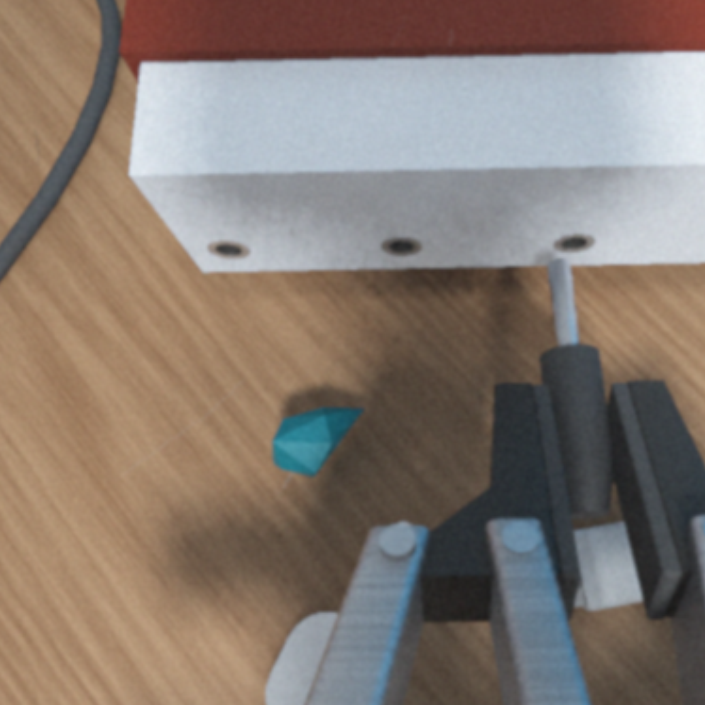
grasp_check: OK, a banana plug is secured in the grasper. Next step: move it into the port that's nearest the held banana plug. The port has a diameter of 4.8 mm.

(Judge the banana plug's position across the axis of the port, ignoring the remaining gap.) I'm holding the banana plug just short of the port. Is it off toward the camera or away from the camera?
It's off toward the camera.
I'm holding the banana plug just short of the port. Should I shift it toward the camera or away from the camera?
I should shift it away from the camera.
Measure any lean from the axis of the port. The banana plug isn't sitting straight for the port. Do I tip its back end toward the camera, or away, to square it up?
Away
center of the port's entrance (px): (574, 243)
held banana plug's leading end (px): (558, 262)
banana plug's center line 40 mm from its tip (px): (584, 485)
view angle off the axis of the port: 64 deg
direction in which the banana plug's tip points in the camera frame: [-0.04, -0.93, 0.35]
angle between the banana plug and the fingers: 26 deg
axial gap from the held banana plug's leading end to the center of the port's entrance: 5.4 mm
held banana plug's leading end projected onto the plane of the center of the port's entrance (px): (556, 234)
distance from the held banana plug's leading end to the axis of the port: 5.3 mm
